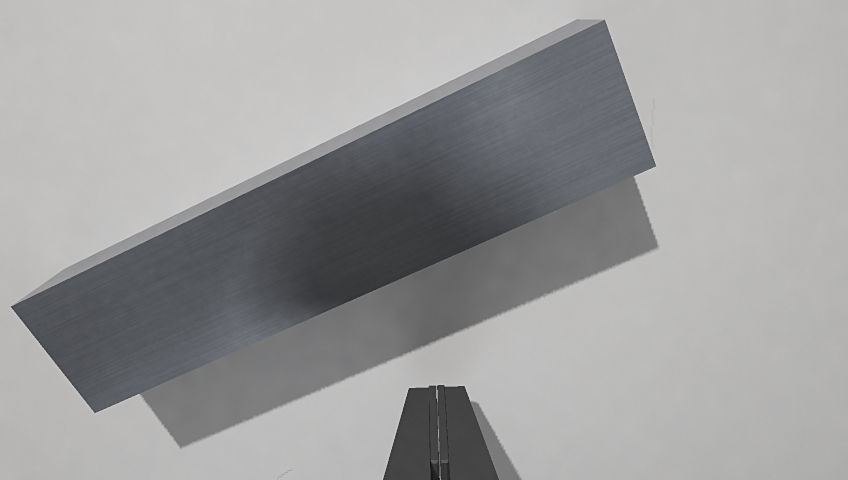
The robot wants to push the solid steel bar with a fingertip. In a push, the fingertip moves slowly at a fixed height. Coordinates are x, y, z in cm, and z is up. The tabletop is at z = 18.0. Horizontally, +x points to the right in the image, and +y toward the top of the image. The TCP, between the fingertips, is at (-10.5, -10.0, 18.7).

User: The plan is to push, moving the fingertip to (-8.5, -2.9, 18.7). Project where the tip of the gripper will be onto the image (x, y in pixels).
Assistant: (540, 103)

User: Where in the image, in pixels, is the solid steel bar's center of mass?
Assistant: (327, 223)

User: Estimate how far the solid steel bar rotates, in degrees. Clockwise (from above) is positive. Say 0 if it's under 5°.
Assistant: -18

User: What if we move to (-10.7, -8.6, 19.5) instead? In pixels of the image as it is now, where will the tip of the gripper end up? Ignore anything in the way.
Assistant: (429, 369)
